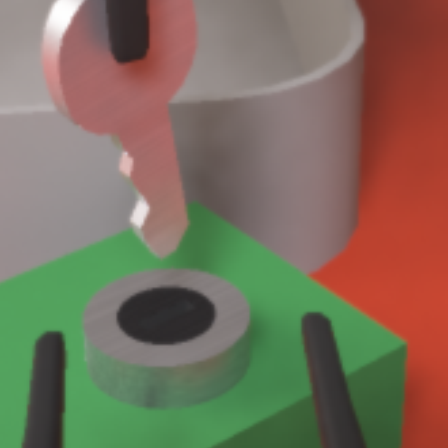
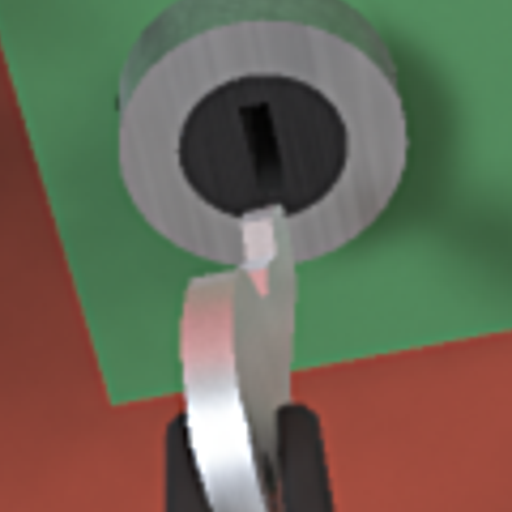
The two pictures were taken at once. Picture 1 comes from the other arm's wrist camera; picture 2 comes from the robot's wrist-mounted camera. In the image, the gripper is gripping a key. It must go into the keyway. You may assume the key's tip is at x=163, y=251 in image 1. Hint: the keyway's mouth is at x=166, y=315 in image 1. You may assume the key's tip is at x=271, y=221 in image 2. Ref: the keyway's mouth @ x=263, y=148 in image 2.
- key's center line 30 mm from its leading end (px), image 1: x=128, y=79
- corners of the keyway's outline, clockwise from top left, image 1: x=136, y=322, x=185, y=299, x=196, y=307, x=146, y=330
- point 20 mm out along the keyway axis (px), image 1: x=159, y=199
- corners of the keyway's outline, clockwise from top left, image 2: x=238, y=107, x=268, y=101, x=288, y=188, x=258, y=194
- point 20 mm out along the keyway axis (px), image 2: x=277, y=281
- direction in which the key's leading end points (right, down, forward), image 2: [-0.01, -0.48, 0.88]
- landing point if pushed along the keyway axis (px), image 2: x=263, y=149
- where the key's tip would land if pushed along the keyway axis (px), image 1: x=167, y=314
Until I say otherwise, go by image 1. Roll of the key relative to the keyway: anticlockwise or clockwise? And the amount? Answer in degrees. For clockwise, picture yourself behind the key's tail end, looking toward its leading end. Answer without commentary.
anticlockwise, 3°
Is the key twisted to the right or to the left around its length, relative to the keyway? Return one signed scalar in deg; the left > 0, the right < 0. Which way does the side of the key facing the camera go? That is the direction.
-3
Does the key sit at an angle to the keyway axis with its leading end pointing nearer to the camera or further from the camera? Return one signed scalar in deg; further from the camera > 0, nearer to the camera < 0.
9
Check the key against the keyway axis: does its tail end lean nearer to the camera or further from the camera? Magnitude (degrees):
nearer, 9°
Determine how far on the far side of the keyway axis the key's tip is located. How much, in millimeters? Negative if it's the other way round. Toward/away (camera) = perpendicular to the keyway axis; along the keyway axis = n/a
0.1
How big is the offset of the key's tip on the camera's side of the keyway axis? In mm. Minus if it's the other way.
-0.1
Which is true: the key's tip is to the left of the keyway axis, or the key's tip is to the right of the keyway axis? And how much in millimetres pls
right, 0.1 mm
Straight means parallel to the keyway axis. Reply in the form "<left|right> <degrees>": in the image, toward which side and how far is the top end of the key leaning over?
left 6
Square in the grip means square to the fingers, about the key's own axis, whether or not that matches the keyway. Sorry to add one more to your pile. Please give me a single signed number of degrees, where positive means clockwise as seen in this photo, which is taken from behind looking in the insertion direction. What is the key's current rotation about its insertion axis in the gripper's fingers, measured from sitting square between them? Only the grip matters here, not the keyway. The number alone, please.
-11
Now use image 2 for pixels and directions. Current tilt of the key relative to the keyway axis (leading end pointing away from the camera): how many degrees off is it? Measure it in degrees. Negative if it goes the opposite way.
9
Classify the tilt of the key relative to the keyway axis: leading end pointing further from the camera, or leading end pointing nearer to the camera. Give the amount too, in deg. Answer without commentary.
further, 9°
